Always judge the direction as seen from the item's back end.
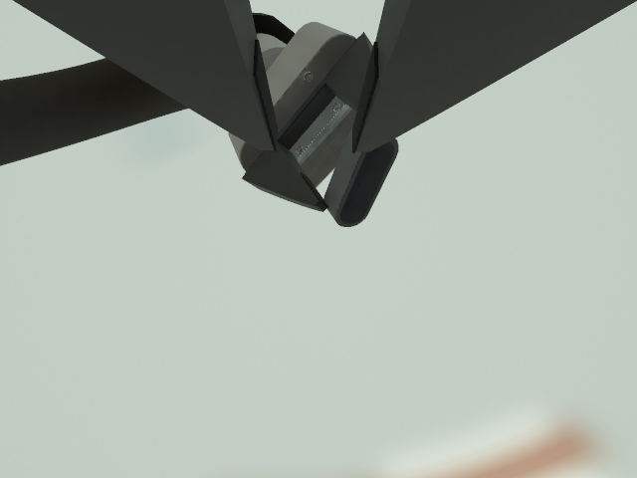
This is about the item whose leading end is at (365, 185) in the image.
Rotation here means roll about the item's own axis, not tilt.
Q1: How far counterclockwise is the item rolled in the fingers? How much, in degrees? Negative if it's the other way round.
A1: -27
